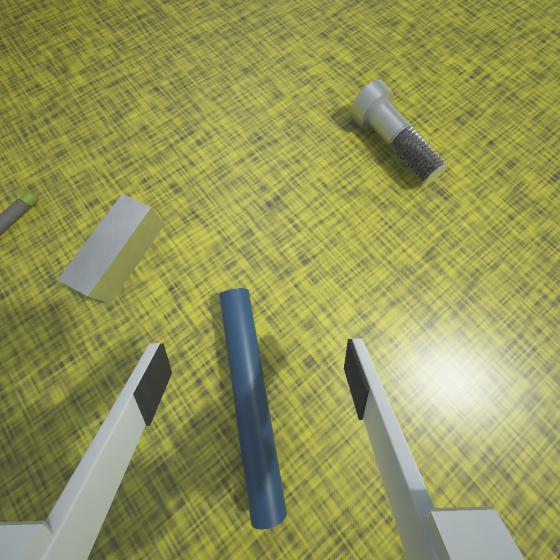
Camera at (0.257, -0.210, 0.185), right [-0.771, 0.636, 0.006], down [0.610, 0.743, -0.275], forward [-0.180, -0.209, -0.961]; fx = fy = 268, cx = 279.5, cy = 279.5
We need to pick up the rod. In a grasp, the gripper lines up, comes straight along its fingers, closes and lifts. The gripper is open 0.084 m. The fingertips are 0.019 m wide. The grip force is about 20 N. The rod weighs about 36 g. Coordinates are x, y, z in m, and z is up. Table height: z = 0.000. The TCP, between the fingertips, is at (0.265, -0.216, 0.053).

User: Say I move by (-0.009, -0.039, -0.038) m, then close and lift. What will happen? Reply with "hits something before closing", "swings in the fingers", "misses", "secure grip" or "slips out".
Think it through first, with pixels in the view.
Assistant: Open fingertips: (170, 300) and (300, 298)
Their height above the table: 0.015 m
Way in: clear.
The fingers overlap it by 0.017 m from their tips.
Width at the pads: 0.020 m
Once gripped, the pads press on it about 15° from head-on.
Weight: about 36 g
Center of mass: (249, 393)
The pads can hold that.
Answer: secure grip

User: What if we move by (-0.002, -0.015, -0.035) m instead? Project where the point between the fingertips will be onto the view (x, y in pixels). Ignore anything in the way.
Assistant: (249, 334)

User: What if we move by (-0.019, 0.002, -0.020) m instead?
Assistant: (289, 336)

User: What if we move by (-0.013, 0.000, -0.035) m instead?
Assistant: (277, 342)
